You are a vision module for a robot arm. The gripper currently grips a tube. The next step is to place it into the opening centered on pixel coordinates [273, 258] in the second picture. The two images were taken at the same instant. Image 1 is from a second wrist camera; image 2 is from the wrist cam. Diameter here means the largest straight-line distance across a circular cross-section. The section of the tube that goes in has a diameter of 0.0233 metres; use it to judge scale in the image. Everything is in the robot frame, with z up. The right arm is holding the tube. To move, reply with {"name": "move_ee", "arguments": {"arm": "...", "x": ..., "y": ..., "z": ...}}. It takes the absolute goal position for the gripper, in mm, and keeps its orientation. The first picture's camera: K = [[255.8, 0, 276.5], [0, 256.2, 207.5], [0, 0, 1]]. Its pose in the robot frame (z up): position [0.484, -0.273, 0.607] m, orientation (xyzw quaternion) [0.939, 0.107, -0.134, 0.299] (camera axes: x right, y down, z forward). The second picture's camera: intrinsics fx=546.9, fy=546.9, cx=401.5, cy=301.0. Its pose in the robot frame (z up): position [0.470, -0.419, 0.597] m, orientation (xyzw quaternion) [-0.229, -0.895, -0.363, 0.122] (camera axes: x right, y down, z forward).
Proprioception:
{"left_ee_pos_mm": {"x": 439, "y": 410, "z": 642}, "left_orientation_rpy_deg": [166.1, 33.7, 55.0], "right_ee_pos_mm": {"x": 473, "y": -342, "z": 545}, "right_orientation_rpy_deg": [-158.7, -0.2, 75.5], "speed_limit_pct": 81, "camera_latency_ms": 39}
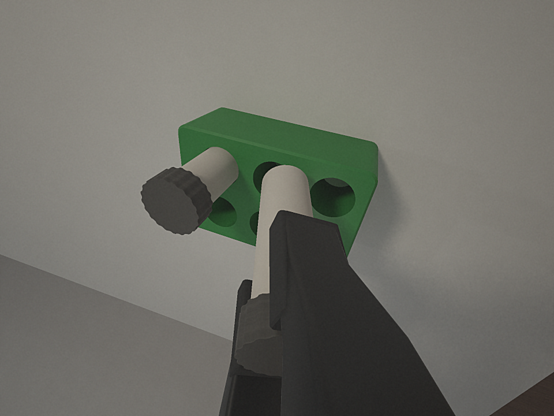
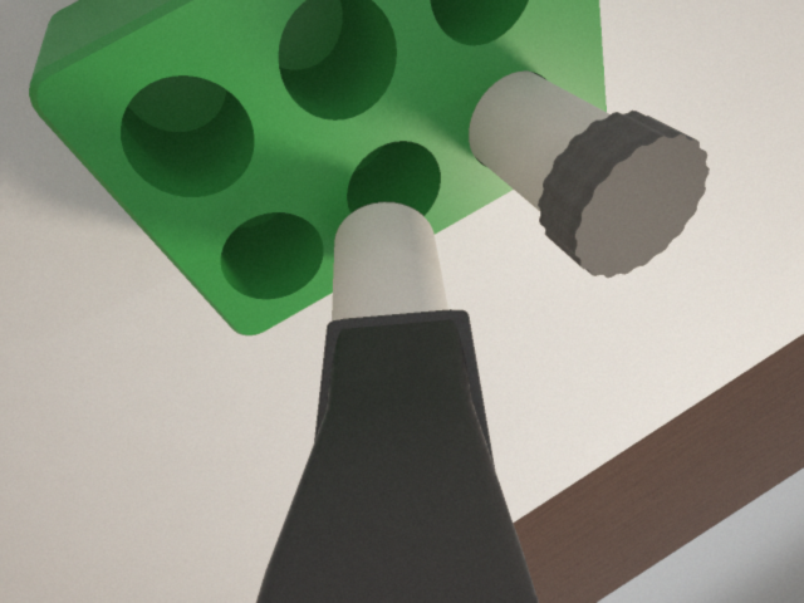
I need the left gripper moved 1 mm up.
{"name": "move_ee", "arguments": {"arm": "left", "x": 439, "y": 410, "z": 643}}
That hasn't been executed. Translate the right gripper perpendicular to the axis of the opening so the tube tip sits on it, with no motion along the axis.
{"name": "move_ee", "arguments": {"arm": "right", "x": 497, "y": -348, "z": 545}}
